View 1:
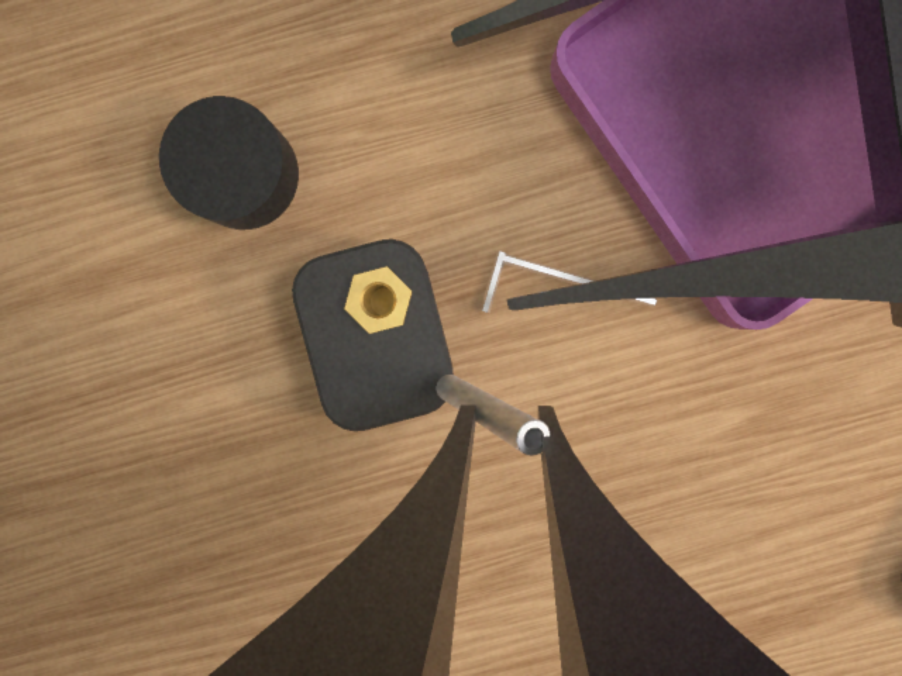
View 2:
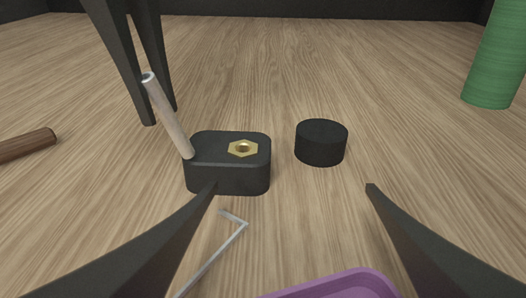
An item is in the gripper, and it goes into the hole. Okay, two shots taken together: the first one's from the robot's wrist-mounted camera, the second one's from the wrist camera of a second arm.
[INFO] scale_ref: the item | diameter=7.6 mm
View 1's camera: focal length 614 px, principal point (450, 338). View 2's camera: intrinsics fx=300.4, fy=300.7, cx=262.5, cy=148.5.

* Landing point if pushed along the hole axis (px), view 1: (449, 386)
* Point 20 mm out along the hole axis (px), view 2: (242, 117)
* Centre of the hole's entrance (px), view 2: (243, 147)
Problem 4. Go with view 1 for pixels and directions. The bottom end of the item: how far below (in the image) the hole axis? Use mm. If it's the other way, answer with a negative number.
24.9
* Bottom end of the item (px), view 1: (448, 387)
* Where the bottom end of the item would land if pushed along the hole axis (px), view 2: (189, 158)
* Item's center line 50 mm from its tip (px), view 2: (148, 82)
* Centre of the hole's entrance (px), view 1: (378, 300)
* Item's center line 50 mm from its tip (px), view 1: (527, 434)
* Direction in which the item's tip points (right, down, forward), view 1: [-0.33, -0.12, 0.94]
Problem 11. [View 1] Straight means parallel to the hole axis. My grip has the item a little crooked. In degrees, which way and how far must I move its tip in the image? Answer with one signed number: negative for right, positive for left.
-19.3°
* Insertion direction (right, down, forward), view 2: [-0.02, 0.84, 0.54]
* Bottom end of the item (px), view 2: (188, 153)
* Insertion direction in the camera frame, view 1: [0.00, -0.03, 1.00]
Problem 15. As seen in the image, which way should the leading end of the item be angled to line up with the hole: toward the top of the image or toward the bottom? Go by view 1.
bottom
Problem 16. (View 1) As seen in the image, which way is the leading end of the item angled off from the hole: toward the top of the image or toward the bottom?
top
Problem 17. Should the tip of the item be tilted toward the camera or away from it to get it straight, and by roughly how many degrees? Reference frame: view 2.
Toward the camera, 15.2°
